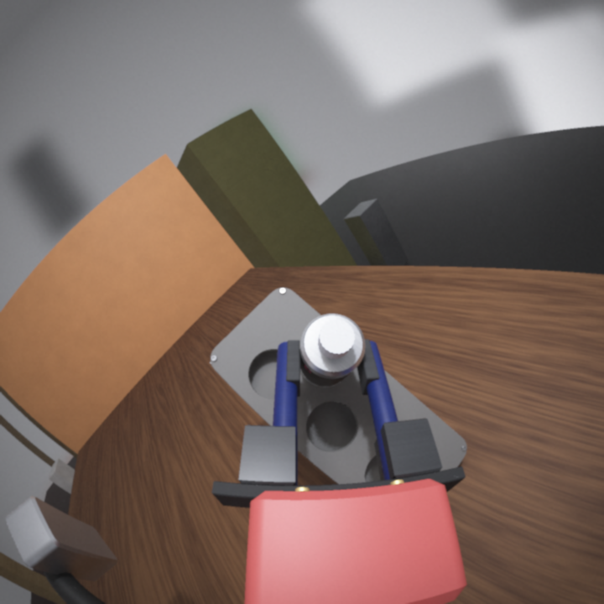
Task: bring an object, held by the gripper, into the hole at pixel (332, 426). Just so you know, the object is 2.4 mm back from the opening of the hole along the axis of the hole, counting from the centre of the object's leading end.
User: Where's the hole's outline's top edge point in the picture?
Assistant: (332, 401)
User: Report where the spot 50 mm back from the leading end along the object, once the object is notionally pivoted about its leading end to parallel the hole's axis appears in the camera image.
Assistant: (333, 347)
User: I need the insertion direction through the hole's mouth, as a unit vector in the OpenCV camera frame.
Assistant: [-0.02, 0.36, 0.93]
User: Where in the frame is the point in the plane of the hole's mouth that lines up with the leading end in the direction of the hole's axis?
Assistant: (323, 363)
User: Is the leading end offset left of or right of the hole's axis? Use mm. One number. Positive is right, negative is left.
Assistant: -5.1
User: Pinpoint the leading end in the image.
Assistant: (324, 363)
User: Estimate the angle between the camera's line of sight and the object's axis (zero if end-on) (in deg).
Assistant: 13 degrees
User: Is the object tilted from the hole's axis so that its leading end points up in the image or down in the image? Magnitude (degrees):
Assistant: Down, 3 degrees
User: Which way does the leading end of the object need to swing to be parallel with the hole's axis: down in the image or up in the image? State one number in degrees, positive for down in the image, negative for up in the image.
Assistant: -3
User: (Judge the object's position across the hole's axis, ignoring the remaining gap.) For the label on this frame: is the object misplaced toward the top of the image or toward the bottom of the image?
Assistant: Top
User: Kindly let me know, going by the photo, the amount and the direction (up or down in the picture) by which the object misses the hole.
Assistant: Up, 43.7 mm
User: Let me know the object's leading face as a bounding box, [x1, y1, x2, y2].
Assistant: [302, 341, 346, 384]
